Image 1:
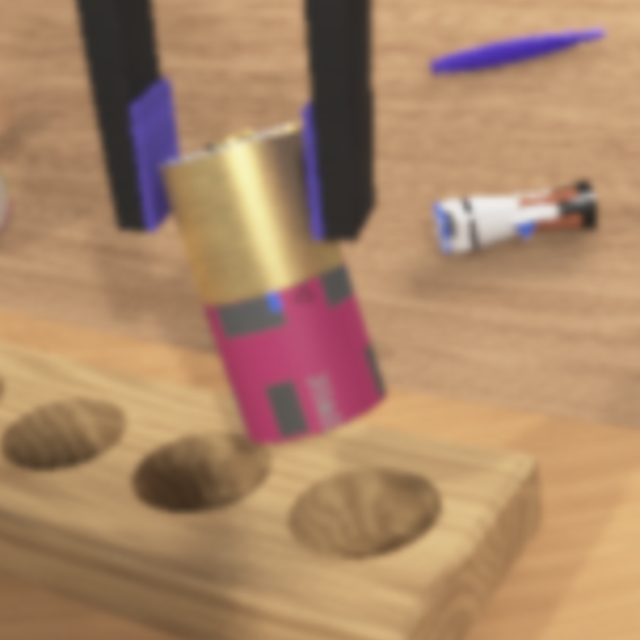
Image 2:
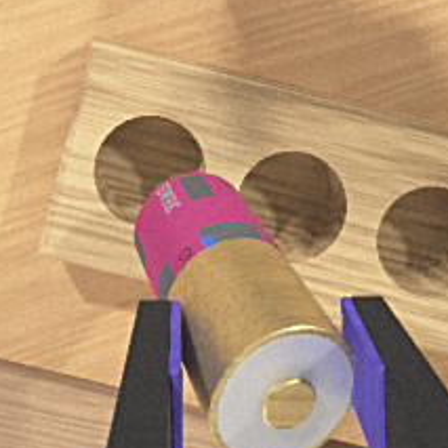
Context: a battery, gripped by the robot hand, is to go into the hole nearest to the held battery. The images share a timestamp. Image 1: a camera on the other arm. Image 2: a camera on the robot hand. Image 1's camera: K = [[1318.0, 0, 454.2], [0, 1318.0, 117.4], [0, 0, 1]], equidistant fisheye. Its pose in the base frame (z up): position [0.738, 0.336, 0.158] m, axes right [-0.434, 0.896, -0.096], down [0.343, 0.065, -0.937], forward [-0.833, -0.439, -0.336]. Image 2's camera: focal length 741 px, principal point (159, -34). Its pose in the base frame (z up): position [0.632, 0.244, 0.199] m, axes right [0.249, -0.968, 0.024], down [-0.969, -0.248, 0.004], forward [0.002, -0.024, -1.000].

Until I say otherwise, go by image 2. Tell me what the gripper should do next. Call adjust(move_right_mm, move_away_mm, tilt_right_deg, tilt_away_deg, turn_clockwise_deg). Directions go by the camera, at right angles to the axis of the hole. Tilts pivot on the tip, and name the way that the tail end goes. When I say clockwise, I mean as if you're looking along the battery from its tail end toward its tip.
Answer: adjust(-7.8, -9.0, -13, -15, 0)
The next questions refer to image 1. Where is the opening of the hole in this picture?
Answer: (364, 511)
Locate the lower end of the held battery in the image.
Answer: (317, 416)
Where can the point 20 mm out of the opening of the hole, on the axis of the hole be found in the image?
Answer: (349, 415)
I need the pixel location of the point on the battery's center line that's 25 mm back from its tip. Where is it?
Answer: (273, 282)
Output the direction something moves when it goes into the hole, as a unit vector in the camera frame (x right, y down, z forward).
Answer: [0.10, 0.94, 0.34]
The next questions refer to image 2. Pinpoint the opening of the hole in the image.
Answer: (149, 171)
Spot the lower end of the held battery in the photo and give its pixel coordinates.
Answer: (190, 225)
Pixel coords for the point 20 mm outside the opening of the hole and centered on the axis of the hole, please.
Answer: (150, 197)
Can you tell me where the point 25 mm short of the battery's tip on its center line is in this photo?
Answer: (230, 298)
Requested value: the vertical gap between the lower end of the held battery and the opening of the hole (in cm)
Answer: 1.4
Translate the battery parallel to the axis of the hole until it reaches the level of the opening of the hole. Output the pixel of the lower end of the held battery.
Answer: (186, 204)
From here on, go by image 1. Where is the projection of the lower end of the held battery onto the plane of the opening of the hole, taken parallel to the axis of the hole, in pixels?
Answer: (329, 481)
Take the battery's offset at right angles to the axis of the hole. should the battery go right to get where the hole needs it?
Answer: yes
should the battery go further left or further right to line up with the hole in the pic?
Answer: further right
